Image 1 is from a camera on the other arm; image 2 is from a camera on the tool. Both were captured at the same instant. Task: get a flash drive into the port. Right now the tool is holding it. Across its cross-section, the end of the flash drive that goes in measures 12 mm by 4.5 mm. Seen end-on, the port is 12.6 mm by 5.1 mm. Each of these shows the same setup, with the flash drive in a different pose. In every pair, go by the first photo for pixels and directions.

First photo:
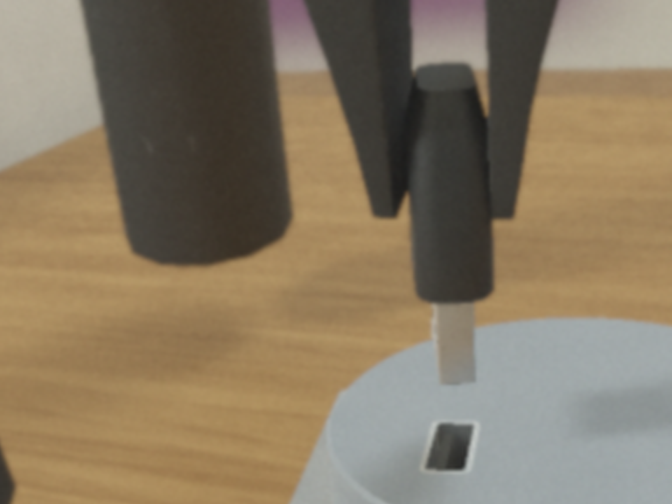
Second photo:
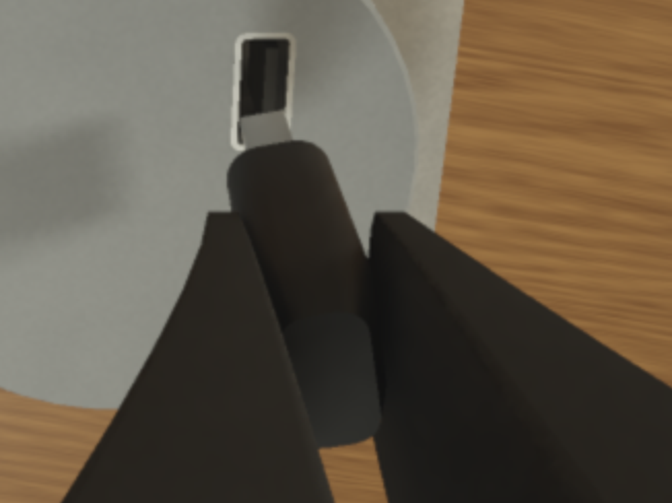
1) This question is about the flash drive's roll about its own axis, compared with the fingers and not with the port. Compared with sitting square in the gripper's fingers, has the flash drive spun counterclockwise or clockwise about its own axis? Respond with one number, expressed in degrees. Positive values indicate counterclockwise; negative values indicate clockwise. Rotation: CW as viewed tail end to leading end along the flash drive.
10.8
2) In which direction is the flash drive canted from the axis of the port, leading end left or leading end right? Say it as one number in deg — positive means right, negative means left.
-1.5
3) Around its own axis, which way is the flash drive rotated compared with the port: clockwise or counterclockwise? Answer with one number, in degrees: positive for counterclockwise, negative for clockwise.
10.8
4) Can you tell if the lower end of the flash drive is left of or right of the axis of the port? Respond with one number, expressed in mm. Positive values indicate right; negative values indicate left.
1.1
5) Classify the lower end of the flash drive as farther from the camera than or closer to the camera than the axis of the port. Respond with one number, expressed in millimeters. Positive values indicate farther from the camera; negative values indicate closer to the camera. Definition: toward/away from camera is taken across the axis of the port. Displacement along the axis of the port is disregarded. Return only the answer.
3.2
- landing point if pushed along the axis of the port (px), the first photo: x=458, y=434

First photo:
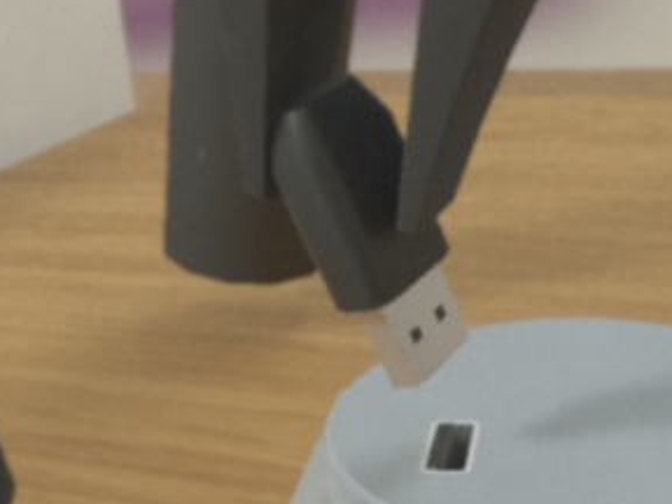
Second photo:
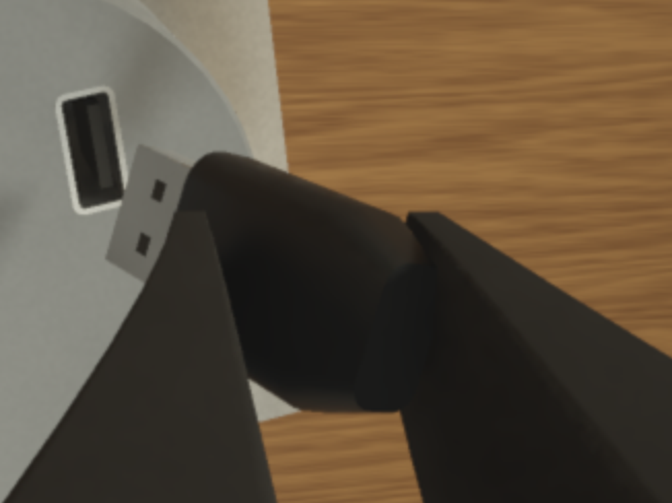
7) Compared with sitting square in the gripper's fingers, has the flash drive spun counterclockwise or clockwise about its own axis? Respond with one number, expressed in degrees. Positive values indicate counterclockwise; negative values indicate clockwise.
-18.4
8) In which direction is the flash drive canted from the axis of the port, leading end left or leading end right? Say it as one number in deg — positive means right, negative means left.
18.7
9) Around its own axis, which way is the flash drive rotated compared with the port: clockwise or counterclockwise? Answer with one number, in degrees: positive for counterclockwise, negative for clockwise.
-29.5
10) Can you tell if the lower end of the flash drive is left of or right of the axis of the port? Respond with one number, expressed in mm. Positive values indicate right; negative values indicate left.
-1.6
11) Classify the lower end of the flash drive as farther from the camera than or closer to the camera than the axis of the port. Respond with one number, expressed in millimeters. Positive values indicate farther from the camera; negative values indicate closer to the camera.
2.6
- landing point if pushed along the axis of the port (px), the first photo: x=437, y=437

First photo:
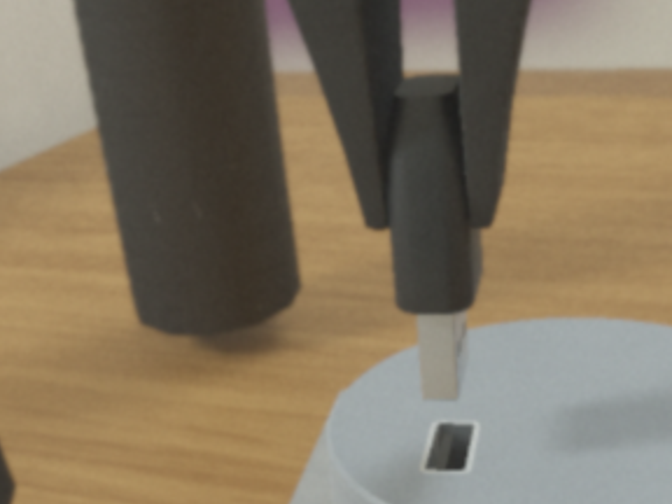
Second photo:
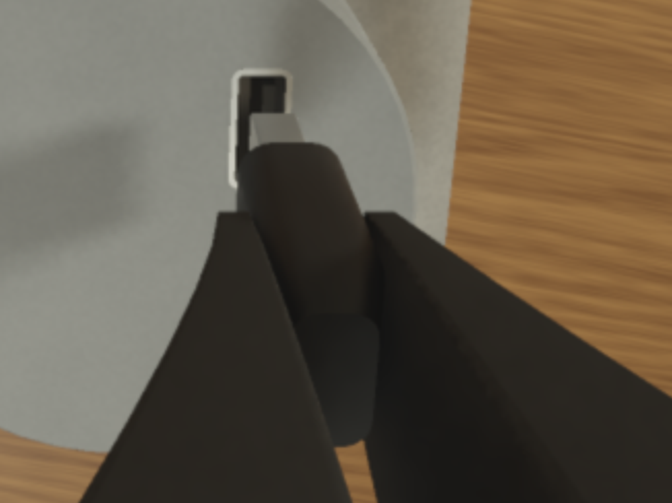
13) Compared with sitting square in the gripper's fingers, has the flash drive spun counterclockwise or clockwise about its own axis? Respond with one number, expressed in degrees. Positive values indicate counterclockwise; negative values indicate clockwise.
0.0
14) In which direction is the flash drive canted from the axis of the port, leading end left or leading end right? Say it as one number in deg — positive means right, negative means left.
-0.1
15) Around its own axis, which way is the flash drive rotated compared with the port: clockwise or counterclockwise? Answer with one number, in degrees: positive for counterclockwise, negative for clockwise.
0.0
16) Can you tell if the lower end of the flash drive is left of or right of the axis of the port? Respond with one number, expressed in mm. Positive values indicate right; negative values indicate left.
0.0
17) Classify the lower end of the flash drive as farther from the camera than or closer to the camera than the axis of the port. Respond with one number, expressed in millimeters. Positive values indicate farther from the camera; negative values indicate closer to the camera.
0.0
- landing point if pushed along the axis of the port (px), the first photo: x=450, y=446

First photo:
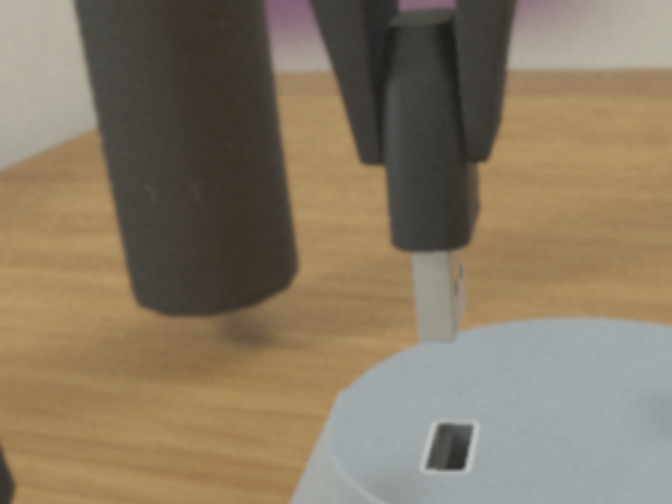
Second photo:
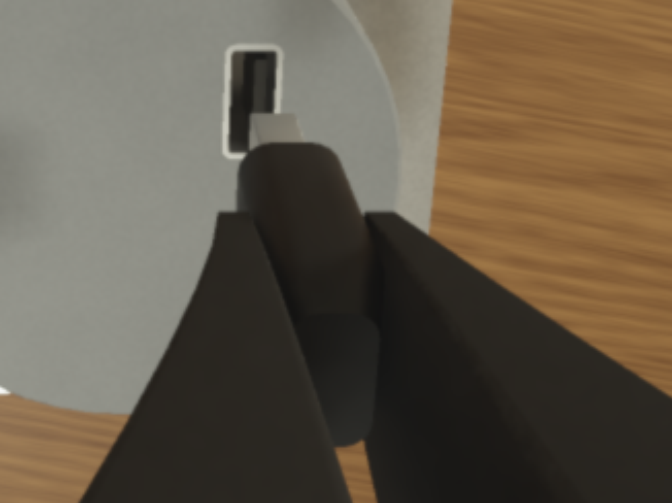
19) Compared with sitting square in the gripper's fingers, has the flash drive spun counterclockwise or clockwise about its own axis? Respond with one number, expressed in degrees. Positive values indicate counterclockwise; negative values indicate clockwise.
0.0
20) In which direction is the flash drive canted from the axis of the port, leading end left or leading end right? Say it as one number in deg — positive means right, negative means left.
0.0
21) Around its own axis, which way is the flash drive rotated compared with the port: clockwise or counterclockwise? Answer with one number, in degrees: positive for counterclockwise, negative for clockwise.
0.0
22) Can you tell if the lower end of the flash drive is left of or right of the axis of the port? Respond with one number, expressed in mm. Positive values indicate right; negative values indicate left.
0.0
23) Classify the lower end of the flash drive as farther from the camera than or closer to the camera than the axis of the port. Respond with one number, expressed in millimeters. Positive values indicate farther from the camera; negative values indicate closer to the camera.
0.0
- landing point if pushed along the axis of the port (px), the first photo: x=450, y=446
